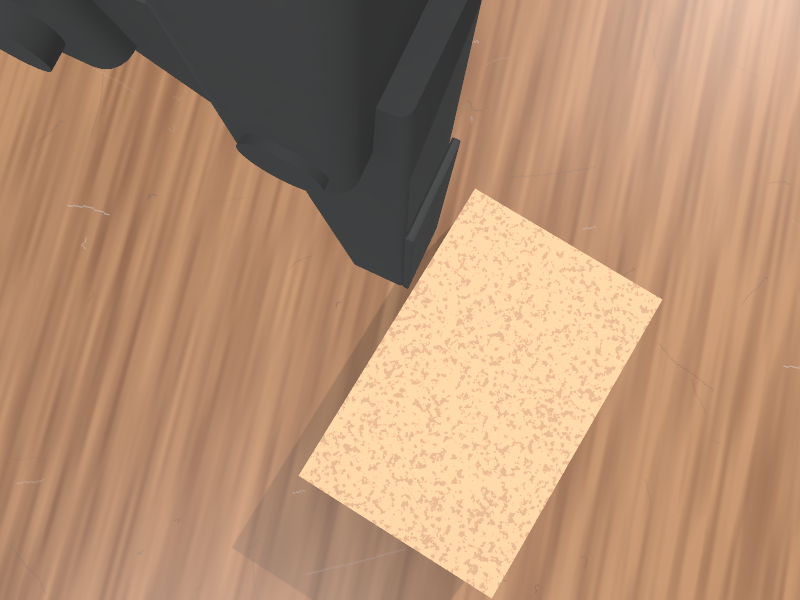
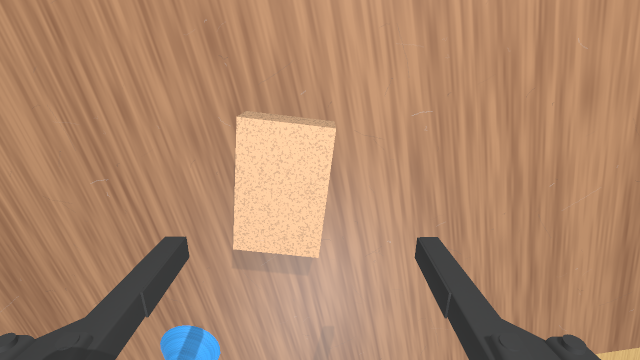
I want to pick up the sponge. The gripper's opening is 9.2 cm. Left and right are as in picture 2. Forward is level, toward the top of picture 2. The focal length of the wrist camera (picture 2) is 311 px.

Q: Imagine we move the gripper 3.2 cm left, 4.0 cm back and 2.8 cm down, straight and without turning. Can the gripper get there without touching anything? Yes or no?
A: Yes

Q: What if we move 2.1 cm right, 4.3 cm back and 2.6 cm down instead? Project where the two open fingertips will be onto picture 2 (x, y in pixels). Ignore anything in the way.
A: (260, 289) and (433, 290)

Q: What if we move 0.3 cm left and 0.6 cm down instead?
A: (186, 238) and (403, 239)

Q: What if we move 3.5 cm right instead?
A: (275, 246) and (503, 247)

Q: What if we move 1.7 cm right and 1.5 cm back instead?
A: (234, 277) and (452, 278)

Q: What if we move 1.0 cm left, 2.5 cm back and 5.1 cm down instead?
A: (212, 236) and (369, 237)

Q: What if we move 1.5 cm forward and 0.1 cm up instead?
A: (182, 214) and (420, 215)
